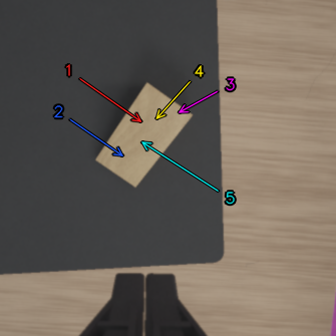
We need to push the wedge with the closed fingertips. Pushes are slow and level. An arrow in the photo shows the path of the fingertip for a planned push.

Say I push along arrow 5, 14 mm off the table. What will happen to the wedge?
It slides, and turns clockwise by about 40° (seen from above).
